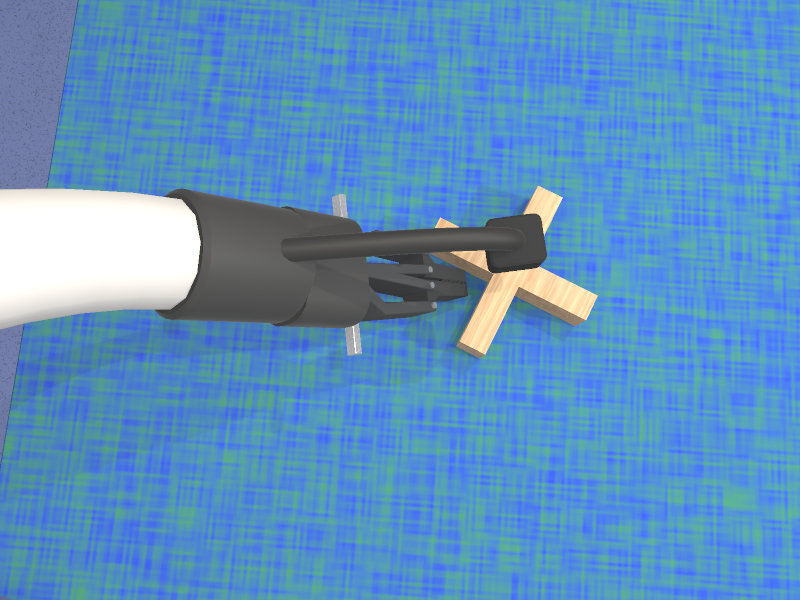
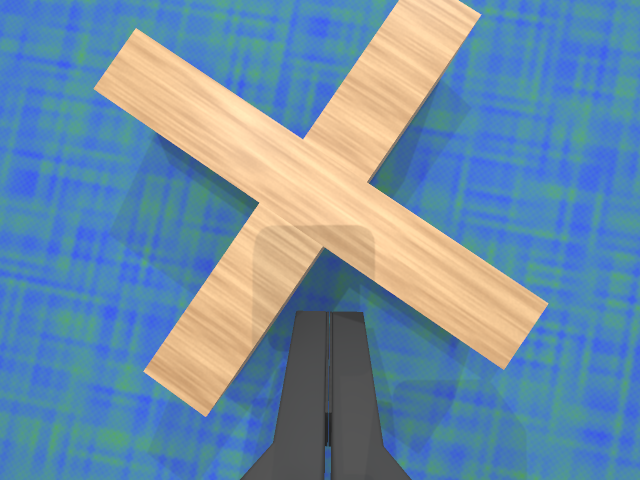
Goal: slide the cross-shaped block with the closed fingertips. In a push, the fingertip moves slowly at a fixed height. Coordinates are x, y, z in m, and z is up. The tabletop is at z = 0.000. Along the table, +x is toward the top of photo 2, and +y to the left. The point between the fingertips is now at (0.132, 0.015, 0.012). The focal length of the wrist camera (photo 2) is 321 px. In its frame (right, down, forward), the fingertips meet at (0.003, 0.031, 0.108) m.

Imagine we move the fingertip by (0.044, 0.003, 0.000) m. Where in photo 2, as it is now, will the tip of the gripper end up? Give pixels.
(319, 202)

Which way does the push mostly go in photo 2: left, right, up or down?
up

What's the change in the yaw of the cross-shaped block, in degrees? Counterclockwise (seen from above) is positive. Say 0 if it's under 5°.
0
